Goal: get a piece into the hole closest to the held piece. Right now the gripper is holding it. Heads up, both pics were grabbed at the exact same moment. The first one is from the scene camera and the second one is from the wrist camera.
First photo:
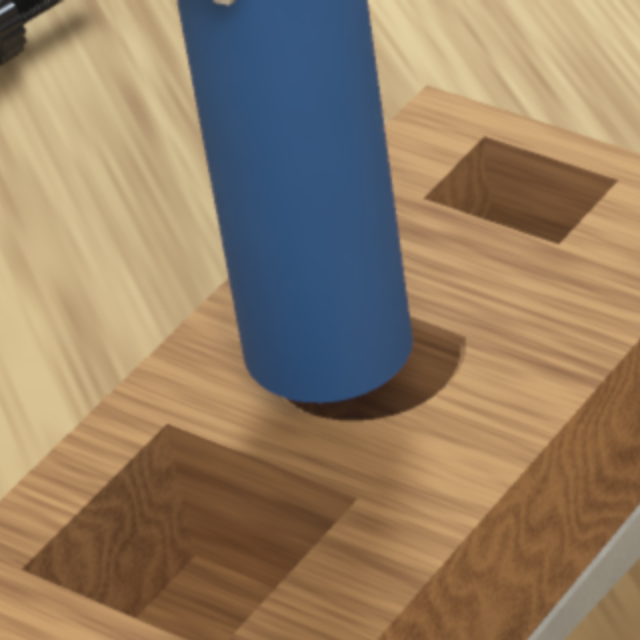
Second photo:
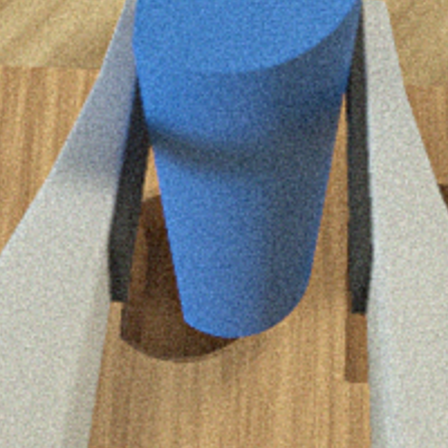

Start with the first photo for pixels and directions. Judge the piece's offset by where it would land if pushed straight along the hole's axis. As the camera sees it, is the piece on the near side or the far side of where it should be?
the near side
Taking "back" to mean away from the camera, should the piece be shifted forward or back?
back
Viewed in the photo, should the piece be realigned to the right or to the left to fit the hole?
Right
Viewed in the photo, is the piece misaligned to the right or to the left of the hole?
Left
